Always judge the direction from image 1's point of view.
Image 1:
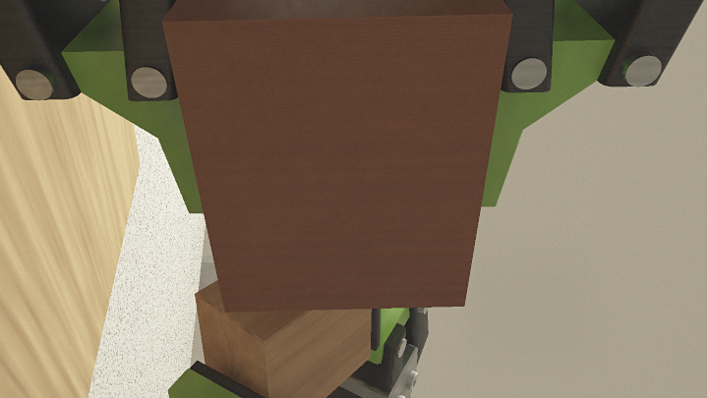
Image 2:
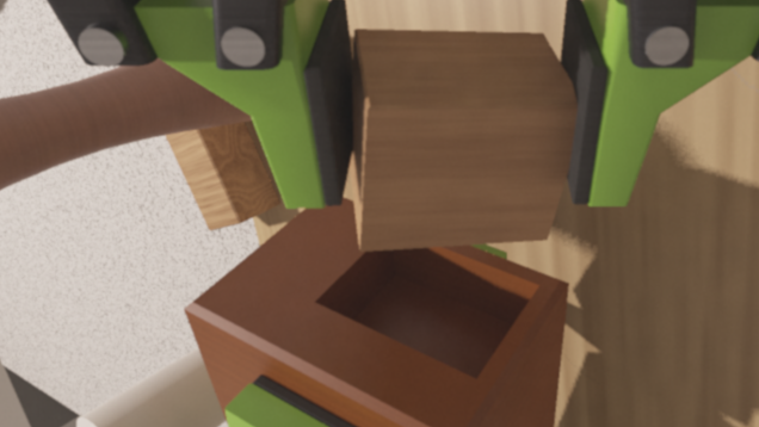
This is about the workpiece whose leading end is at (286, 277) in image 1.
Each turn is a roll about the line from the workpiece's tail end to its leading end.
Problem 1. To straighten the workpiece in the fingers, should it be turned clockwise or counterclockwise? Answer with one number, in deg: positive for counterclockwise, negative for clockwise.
+11

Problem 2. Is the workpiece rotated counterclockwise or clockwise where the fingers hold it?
clockwise
